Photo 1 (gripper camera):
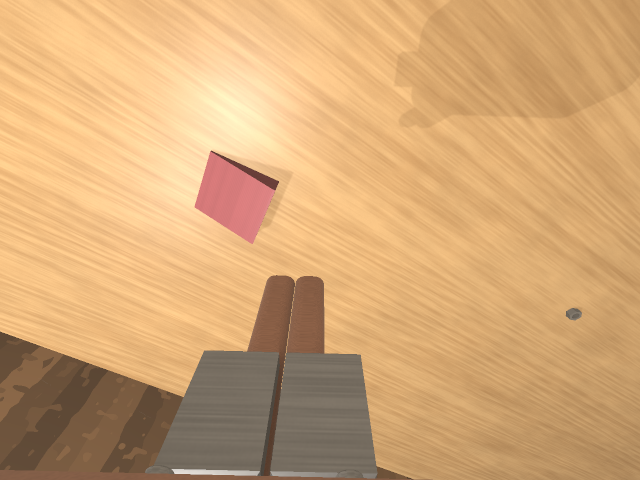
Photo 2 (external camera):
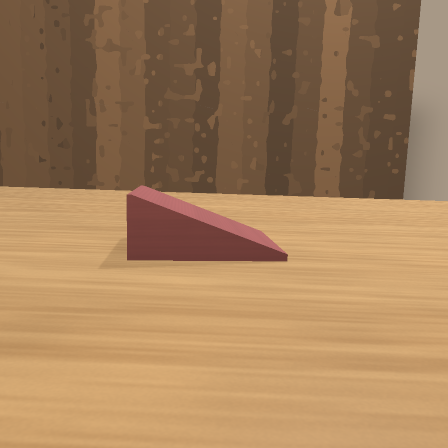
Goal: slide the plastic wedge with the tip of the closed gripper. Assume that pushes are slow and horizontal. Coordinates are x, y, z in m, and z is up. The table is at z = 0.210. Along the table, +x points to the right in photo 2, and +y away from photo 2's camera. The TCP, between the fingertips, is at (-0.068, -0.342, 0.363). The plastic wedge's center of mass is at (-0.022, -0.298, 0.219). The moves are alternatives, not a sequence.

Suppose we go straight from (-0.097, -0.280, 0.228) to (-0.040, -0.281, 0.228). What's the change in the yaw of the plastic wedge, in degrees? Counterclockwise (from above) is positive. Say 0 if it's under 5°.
-22

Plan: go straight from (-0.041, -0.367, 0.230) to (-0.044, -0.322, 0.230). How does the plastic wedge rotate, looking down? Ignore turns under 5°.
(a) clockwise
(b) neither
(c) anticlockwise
a

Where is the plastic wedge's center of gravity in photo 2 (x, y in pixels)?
(186, 227)

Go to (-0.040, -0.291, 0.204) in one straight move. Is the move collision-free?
No

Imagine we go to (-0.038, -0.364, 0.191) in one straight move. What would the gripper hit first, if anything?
The table

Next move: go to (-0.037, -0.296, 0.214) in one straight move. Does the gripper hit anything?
Yes.
